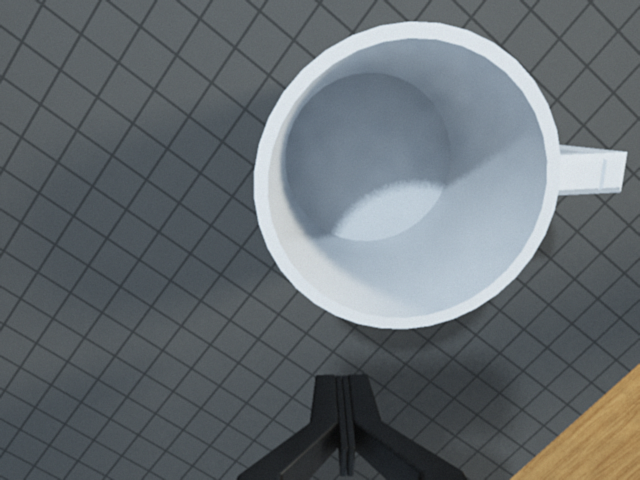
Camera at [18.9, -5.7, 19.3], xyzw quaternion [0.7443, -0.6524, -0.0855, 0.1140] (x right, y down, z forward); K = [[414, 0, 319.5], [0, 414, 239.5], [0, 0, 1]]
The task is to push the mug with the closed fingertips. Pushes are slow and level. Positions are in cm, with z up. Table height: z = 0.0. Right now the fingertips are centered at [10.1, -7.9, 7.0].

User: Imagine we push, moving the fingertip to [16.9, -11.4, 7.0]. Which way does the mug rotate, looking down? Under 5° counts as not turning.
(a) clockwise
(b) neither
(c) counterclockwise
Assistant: c

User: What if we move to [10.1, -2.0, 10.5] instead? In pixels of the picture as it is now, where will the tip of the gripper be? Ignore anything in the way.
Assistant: [125, 449]

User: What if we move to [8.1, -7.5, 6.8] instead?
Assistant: [321, 431]
